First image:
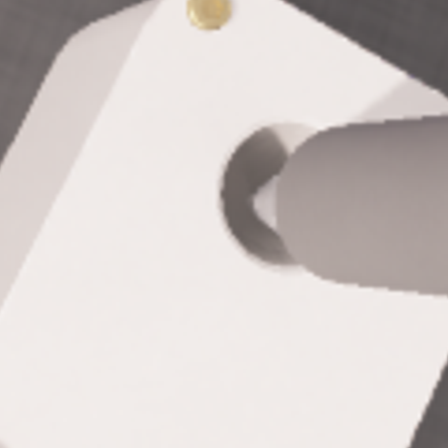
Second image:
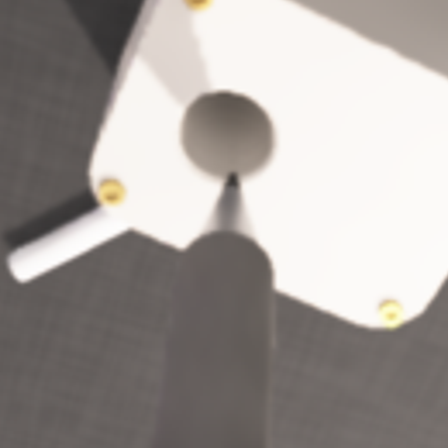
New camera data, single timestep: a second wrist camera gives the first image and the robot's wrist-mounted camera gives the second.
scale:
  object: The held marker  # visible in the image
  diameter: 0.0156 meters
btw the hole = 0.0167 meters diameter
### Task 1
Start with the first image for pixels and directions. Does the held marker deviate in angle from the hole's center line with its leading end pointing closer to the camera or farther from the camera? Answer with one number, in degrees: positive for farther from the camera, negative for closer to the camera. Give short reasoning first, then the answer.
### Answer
If it were straight, the held marker would be seen about 19° from end-on
It's seen about 18° from end-on
Its back end leans 19 - 18 = 1° closer to the camera, so its leading end points farther from the camera
Answer: 1
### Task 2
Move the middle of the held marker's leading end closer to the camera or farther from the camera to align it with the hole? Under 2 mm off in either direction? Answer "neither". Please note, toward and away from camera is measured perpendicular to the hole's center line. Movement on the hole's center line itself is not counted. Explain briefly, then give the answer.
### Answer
The first image: leading end at (252, 203), hole at (292, 194)
The second image: leading end at (233, 175), hole at (226, 137)
Let g be the gap along the axis, d the offset away from the first image's camera, and s the offset downward in the first image
s ≈ 0.8 mm
In the first image it looks -4.5 mm out along the axis: 0.35 g + 0.94 d = -4.5
In the second image it looks 6.1 mm out along the axis: 0.45 g - 0.87 d - 0.21 s = 6.1
Solving: g = 2.7 mm, d = -5.8 mm
Answer: farther
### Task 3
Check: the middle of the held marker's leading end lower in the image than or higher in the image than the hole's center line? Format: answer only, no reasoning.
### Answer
lower
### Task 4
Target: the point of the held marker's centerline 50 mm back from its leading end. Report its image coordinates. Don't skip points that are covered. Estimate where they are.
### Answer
(431, 205)
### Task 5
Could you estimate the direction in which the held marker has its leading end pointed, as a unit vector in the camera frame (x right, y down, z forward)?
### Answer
[-0.38, -0.01, 0.93]
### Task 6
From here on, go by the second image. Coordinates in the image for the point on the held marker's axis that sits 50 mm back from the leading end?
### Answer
(219, 347)
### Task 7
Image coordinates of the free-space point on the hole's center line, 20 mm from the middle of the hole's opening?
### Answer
(218, 194)
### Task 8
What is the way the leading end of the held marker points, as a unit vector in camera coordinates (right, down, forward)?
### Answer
[-0.02, -0.67, 0.74]
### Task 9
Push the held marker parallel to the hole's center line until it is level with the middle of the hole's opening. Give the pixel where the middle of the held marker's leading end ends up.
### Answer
(234, 168)
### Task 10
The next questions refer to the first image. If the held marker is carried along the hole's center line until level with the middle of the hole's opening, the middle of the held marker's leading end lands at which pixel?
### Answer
(244, 203)
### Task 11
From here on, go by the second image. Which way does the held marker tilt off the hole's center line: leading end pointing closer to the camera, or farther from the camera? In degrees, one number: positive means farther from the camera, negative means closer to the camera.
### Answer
-1
